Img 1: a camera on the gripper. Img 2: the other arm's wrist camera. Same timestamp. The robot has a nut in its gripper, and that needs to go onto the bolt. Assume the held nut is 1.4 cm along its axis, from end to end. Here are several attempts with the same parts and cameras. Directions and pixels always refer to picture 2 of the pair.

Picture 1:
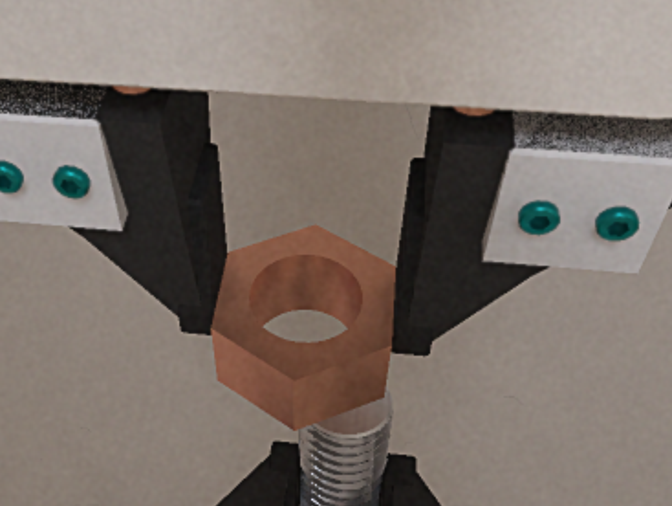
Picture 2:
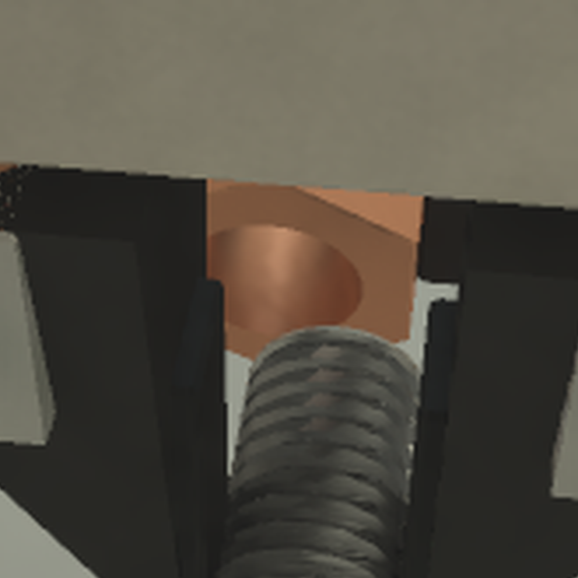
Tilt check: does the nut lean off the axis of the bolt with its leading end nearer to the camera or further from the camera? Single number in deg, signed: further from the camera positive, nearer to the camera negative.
7.1

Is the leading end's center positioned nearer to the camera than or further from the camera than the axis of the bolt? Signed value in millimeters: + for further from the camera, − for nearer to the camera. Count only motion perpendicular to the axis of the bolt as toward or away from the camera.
1
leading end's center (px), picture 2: (272, 283)
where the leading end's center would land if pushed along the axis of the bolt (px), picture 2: (256, 374)
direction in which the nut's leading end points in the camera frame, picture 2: [-0.15, 0.88, -0.45]

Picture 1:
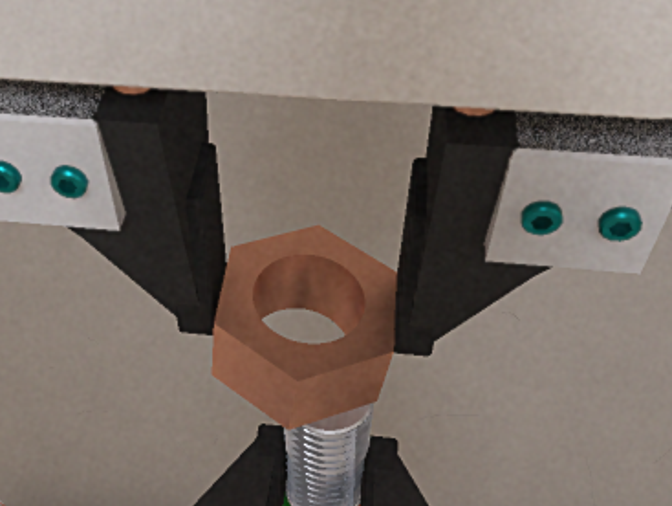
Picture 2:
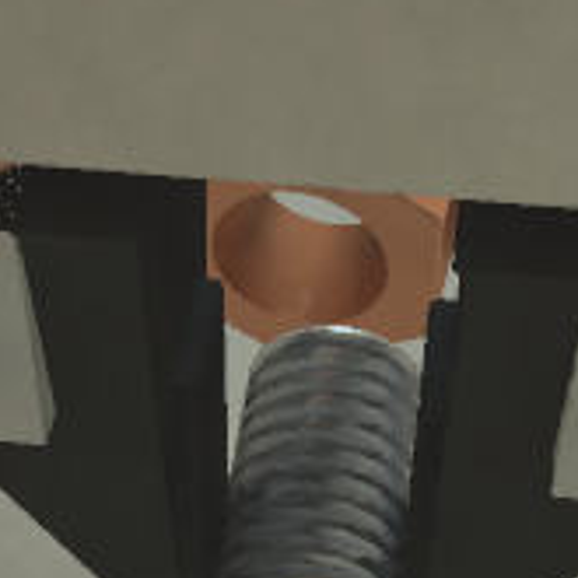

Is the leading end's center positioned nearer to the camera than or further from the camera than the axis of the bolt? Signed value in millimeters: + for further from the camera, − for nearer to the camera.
0
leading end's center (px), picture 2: (298, 260)
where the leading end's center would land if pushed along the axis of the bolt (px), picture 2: (280, 370)
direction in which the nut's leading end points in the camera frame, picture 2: [-0.25, 0.80, -0.54]

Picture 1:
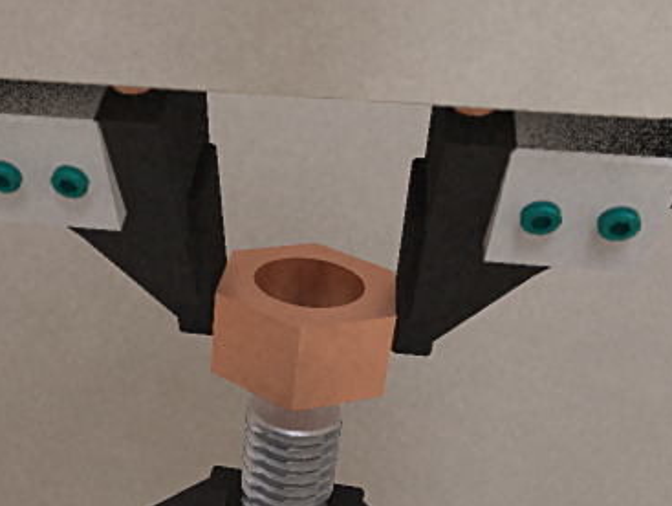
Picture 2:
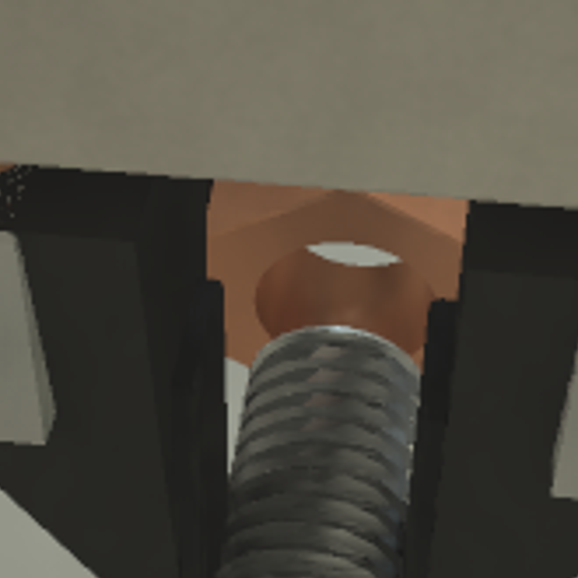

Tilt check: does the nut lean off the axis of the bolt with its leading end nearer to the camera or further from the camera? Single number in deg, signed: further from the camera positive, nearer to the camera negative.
-0.2

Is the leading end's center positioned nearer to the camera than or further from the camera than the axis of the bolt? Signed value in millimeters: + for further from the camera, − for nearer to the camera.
0
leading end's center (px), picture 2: (345, 309)
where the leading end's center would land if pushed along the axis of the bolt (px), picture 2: (335, 381)
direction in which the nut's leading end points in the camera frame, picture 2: [-0.15, 0.82, -0.56]

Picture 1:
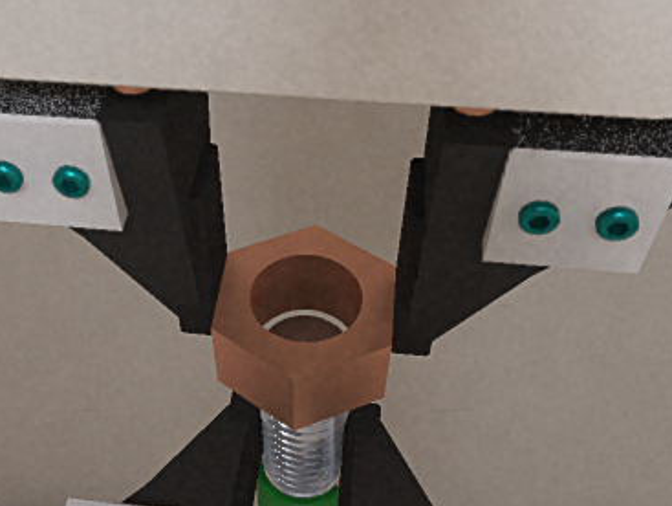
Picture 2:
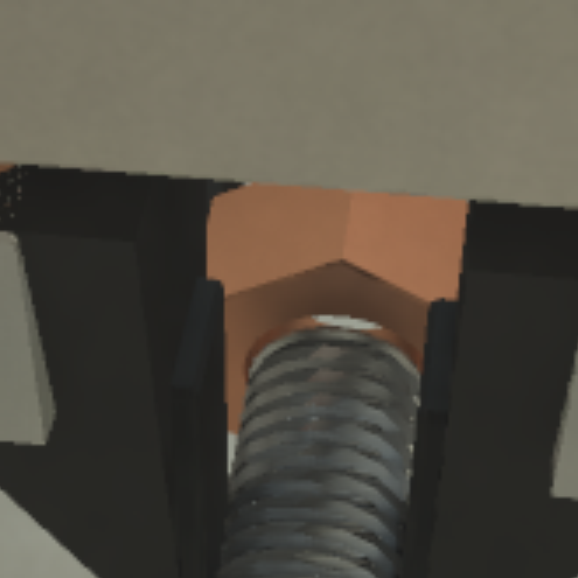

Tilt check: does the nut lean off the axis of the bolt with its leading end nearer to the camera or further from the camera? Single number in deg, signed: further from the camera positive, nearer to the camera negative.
0.0

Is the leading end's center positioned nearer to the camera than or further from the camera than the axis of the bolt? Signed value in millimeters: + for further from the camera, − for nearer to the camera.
0
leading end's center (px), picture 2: (337, 380)
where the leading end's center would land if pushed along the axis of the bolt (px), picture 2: (337, 382)
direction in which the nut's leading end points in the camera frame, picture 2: [-0.15, 0.82, -0.55]

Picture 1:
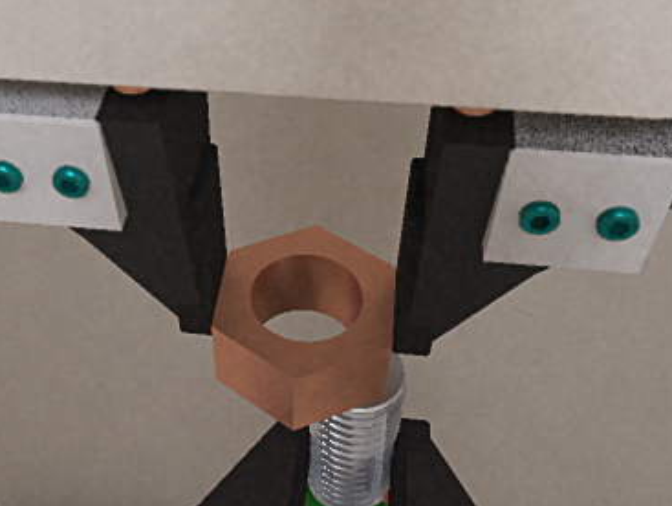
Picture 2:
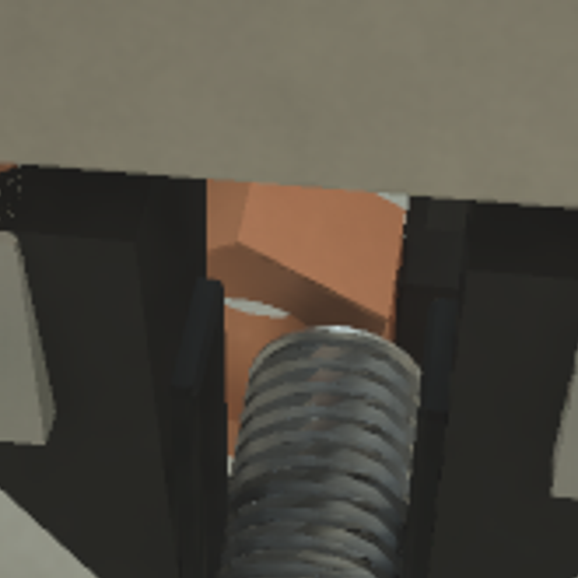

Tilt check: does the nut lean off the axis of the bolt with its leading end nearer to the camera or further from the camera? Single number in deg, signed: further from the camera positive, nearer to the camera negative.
-0.5

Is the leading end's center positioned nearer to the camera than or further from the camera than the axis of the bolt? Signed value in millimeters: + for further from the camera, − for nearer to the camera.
2
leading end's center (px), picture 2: (241, 363)
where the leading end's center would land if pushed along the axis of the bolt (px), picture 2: (237, 380)
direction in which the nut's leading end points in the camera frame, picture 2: [-0.17, 0.81, -0.56]

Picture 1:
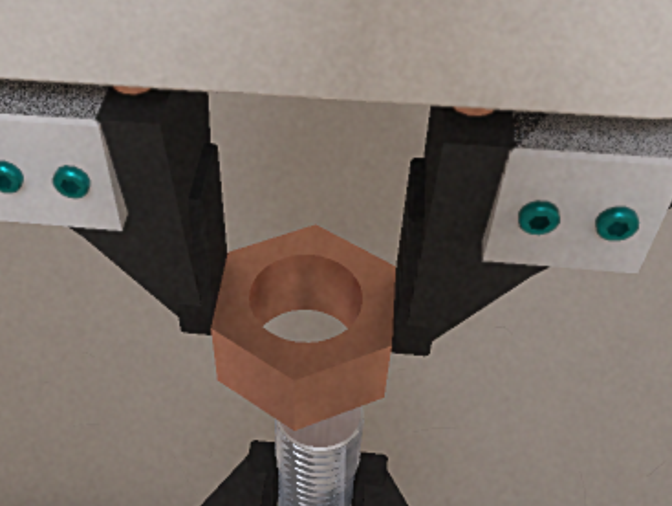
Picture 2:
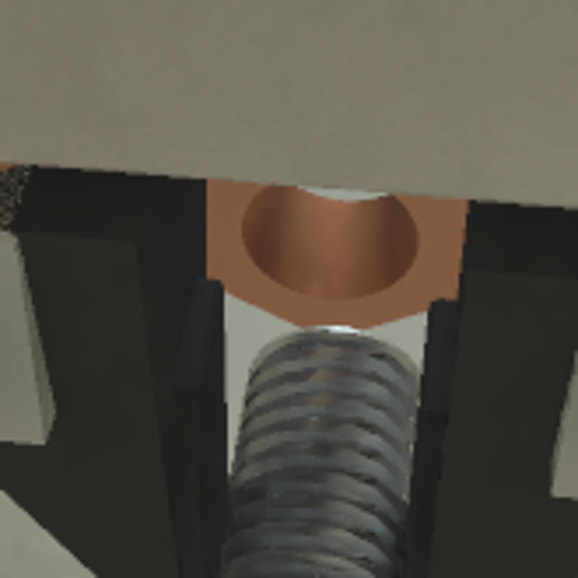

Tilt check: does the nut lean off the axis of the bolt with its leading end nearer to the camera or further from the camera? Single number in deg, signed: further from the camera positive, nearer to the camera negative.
0.3

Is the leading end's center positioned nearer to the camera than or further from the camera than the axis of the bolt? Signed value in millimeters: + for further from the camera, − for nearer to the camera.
0
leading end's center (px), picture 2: (329, 238)
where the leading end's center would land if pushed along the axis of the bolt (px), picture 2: (307, 379)
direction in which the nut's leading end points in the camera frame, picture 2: [-0.15, 0.82, -0.55]
